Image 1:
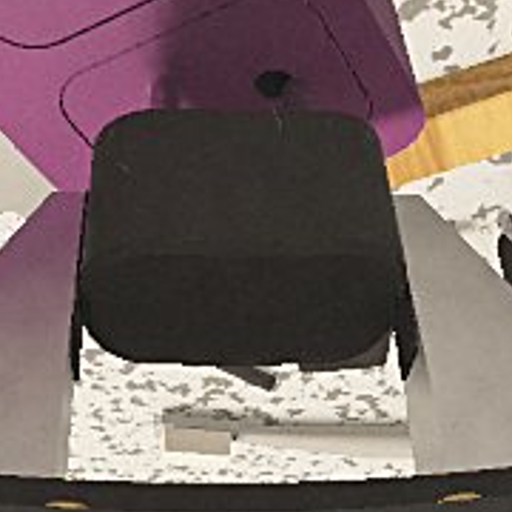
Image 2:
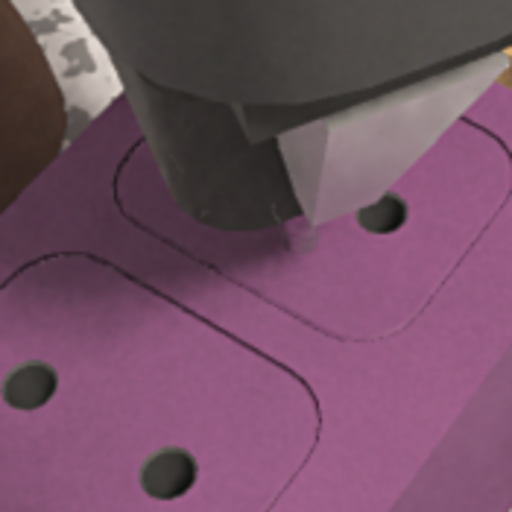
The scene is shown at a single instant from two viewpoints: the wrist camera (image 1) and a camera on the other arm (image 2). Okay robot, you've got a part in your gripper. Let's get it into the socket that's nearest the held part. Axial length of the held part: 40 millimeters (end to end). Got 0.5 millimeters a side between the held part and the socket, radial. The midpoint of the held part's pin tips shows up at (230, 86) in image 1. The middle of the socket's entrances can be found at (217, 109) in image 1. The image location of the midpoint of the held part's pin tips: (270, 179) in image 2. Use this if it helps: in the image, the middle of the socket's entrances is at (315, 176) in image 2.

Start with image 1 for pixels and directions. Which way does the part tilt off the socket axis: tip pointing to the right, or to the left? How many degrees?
0 degrees
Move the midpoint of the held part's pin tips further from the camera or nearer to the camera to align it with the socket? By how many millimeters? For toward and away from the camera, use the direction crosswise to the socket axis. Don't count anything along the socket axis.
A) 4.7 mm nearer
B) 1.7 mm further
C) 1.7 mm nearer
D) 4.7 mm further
D
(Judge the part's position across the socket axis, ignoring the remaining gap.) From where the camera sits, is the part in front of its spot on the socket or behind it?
in front
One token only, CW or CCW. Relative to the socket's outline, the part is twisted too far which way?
CW
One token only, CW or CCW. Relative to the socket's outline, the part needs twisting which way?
CCW
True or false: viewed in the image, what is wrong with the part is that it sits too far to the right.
True
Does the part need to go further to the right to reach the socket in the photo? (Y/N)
N
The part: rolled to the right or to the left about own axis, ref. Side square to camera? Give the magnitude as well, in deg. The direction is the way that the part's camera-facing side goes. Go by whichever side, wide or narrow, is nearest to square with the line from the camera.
right, 6 degrees
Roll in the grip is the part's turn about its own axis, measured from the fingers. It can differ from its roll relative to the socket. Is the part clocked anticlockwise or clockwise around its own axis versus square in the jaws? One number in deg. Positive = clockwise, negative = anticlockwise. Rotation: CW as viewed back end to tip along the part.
0
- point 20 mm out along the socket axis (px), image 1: (221, 212)
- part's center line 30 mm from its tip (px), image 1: (239, 249)
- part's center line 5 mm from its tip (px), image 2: (265, 153)
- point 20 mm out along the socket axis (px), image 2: (296, 64)
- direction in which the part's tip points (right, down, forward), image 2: [0.00, 0.53, 0.85]
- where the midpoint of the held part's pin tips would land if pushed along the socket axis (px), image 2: (270, 180)
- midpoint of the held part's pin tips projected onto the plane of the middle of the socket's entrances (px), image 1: (230, 85)
